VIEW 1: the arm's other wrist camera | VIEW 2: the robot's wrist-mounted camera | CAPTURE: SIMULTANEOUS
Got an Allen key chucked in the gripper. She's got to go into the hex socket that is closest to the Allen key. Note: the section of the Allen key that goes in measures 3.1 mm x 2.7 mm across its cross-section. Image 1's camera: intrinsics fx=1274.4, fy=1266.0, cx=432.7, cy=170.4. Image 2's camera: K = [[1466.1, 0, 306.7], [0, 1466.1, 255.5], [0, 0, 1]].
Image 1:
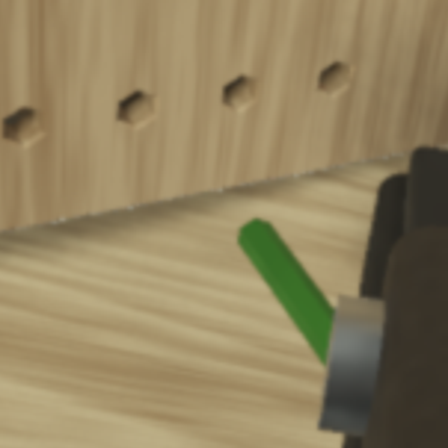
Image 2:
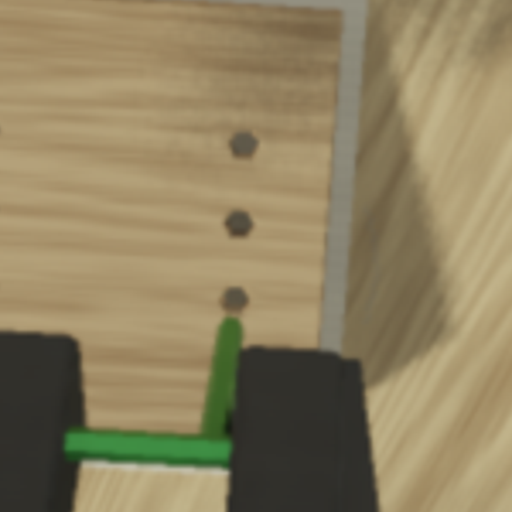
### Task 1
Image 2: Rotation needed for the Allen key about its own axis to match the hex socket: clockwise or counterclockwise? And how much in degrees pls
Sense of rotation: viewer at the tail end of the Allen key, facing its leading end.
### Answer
0 deg

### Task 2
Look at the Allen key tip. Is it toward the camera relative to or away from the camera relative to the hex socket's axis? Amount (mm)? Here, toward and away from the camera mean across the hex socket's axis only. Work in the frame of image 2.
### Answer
Toward, 2.4 mm

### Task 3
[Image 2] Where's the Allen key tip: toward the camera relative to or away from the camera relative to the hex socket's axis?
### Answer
Toward

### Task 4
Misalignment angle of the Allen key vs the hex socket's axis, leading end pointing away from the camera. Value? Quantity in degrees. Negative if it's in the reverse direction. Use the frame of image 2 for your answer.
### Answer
0
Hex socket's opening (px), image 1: (137, 109)
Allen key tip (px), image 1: (252, 230)
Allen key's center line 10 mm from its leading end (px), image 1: (308, 308)
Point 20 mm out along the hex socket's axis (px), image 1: (229, 242)
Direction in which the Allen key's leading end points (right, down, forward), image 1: [-0.52, -0.56, 0.65]
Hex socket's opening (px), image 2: (235, 300)
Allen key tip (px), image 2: (231, 327)
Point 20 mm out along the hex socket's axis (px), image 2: (228, 350)
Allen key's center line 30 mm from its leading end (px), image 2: (217, 422)
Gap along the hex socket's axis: 19.0 mm
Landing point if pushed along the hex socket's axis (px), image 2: (237, 282)
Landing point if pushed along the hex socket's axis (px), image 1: (163, 107)

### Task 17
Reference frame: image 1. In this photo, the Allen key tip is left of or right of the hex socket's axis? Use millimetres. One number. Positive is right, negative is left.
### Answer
2.0

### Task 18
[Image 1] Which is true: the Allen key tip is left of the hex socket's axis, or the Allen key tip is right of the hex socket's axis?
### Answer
Right
